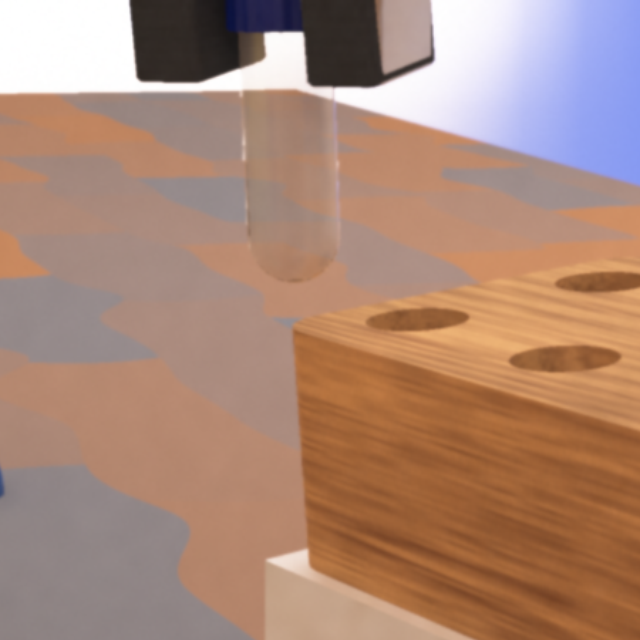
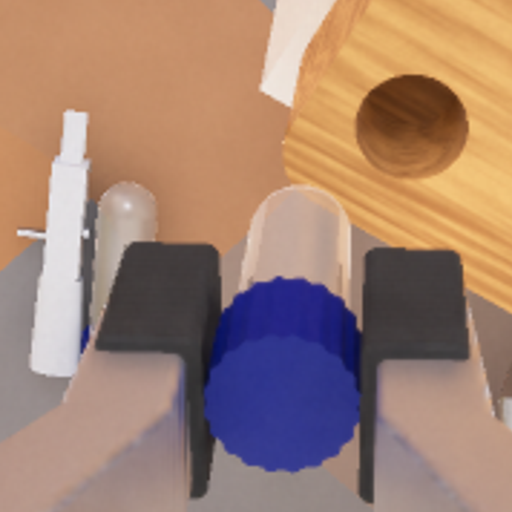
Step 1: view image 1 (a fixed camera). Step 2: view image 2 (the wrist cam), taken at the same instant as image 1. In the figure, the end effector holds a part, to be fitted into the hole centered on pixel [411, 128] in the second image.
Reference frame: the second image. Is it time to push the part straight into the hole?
Not yet. Move the part 12 mm to the right and 10 mm nearer to the camera. Then guide it straight in.
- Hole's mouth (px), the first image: (417, 319)
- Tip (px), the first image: (295, 281)
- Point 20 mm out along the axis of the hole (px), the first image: (409, 168)
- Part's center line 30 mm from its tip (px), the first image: (286, 47)
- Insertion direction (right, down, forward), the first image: [0.04, 0.96, 0.26]
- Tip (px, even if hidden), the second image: (302, 216)
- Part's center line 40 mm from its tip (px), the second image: (284, 380)
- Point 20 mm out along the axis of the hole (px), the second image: (412, 194)
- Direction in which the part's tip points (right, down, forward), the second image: [-0.04, -0.45, 0.89]
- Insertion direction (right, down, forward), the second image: [-0.02, -0.47, 0.88]
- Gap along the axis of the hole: 7 mm
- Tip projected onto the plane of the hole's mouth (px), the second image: (306, 194)
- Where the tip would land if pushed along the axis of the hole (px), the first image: (299, 330)
